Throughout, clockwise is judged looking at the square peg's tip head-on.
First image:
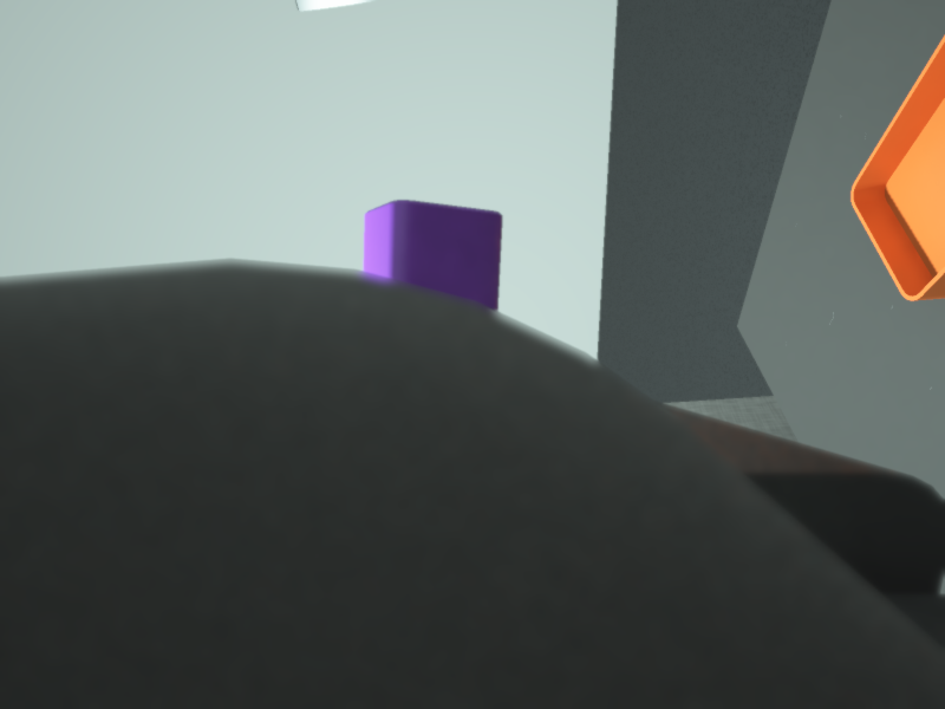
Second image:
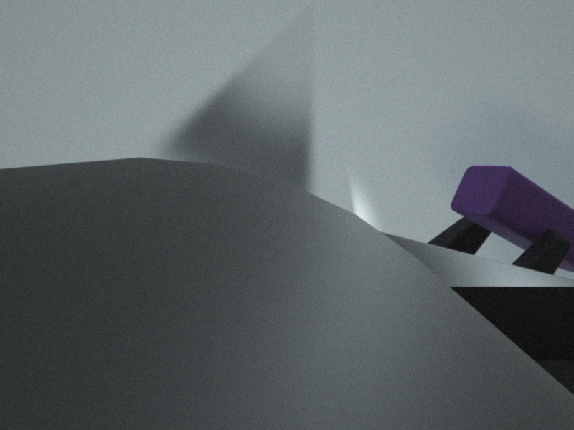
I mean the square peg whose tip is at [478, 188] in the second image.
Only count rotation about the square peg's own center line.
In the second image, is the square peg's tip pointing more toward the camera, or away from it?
Toward
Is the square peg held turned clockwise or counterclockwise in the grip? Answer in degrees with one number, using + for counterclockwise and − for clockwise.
27
